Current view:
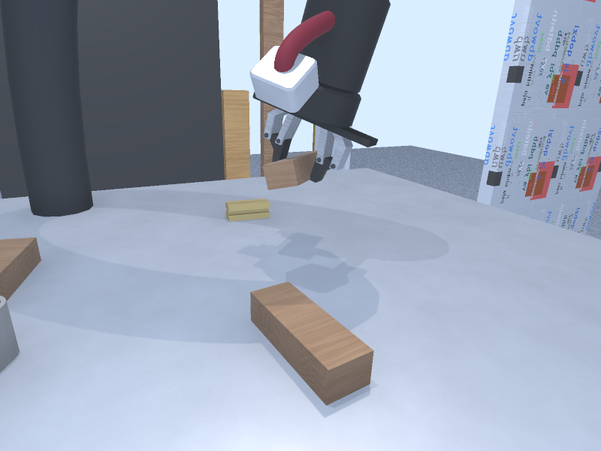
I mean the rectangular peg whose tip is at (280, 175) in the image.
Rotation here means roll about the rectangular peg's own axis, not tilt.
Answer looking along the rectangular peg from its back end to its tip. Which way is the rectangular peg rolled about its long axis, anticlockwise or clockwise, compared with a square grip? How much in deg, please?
32 degrees clockwise
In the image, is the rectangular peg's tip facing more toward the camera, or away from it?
Toward
